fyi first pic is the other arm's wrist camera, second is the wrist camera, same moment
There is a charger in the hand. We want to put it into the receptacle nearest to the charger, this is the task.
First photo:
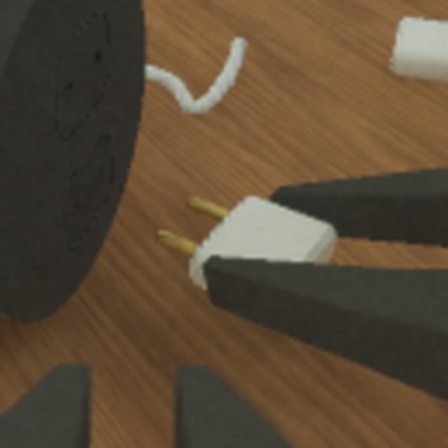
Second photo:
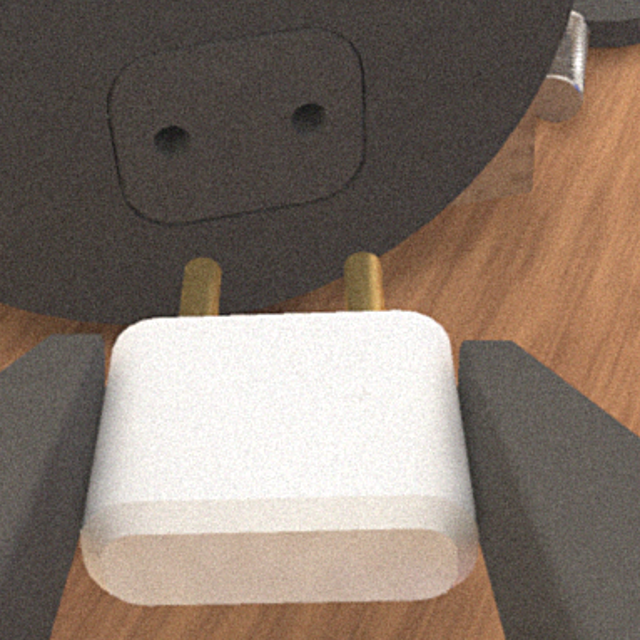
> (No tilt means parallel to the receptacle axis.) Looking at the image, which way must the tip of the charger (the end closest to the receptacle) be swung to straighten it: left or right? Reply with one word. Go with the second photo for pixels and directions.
left
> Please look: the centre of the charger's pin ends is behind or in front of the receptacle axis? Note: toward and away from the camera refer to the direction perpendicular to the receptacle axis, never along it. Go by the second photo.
Behind
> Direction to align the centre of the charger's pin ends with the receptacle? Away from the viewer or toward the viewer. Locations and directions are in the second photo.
Toward
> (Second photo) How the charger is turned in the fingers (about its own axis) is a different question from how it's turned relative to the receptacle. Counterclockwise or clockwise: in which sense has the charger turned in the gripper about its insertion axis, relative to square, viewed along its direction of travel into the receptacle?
Counterclockwise
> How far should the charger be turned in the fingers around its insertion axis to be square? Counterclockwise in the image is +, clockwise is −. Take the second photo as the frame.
-3°
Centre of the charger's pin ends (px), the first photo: (174,218)
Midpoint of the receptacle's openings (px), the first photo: (88,191)
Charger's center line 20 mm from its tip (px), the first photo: (232,242)
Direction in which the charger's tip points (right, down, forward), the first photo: [-0.82, -0.38, 0.42]
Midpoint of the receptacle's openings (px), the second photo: (240,131)
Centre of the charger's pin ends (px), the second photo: (282,267)
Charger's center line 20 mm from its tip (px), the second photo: (280,380)
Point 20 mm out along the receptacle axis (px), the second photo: (267,213)
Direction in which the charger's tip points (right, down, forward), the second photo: [0.02, -0.58, 0.82]
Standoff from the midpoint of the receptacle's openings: 28.3 mm
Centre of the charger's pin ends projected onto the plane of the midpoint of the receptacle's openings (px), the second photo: (242,143)
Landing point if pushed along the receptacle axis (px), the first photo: (89,196)
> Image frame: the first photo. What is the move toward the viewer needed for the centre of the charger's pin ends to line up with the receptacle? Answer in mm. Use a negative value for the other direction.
1.4
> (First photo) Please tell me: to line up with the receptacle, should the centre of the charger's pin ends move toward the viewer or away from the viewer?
Toward
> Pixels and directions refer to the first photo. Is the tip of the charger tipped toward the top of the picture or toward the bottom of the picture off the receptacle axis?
Up
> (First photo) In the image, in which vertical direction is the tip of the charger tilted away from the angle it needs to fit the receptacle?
Up
